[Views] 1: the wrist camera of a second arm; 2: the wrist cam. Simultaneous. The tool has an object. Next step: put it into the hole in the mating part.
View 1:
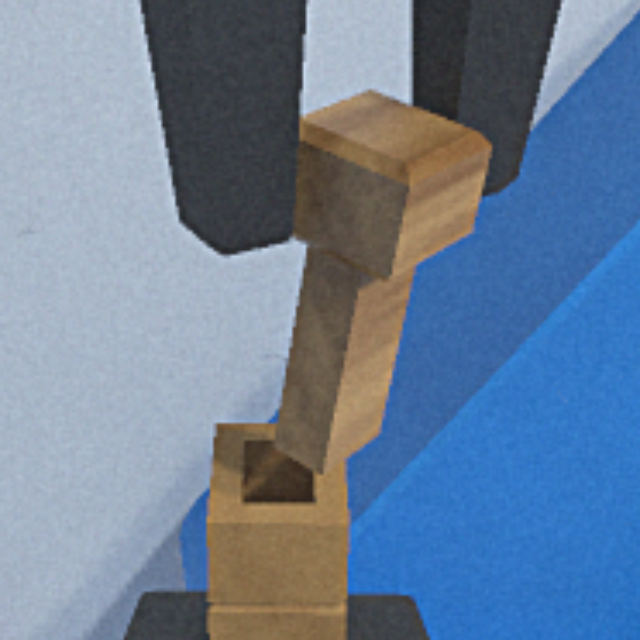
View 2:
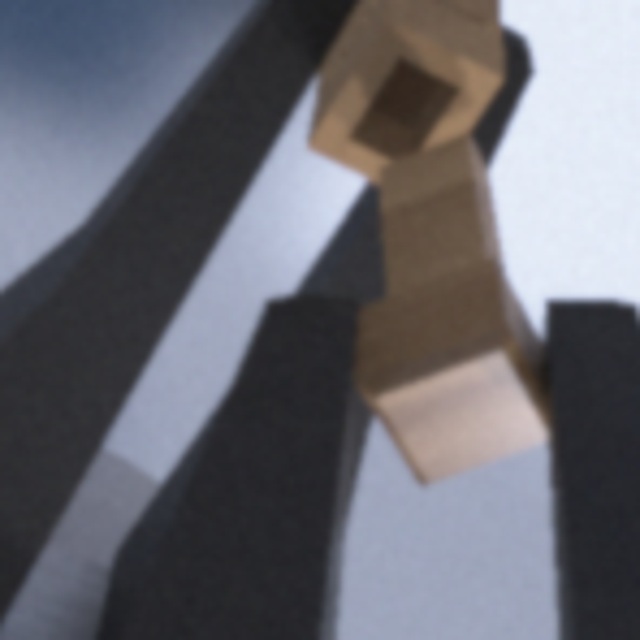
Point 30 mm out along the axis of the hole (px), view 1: (281, 130)
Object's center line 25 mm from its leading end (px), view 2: (460, 388)
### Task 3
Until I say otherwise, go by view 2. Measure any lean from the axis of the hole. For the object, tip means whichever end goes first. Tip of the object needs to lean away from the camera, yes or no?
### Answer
Yes
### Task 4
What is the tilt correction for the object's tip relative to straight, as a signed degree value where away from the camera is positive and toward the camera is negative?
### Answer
+6°
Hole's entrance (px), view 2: (404, 113)
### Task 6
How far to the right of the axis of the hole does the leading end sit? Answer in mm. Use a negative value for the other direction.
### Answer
+2.8
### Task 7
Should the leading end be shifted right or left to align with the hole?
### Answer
Left
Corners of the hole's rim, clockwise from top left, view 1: (243, 439), (313, 440), (315, 504), (240, 503)
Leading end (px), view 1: (326, 442)
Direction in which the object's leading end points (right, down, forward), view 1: [-0.13, 0.86, 0.49]
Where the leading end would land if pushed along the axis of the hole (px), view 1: (325, 481)
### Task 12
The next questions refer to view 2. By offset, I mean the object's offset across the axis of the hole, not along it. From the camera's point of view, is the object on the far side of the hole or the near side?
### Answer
The far side
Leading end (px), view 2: (434, 170)
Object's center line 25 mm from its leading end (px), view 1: (380, 162)
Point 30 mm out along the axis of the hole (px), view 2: (388, 332)
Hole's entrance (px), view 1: (278, 470)
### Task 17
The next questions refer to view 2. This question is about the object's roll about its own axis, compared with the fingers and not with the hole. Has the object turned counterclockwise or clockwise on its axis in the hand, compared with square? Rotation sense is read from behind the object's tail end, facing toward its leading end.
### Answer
Counterclockwise
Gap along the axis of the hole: 3.8 mm
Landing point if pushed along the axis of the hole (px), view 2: (435, 146)
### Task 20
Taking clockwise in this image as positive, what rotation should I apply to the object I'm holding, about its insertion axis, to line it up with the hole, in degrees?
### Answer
-37°
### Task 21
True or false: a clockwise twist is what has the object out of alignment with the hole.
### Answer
True
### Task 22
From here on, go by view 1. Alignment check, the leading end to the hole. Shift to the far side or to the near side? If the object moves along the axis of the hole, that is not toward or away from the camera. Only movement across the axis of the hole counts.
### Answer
Far side
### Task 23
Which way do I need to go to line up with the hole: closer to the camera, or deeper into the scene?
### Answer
Deeper into the scene.
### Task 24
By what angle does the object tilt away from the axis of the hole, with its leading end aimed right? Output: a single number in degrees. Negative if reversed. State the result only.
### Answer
-8
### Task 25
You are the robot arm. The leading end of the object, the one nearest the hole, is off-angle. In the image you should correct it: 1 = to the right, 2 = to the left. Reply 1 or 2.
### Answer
1
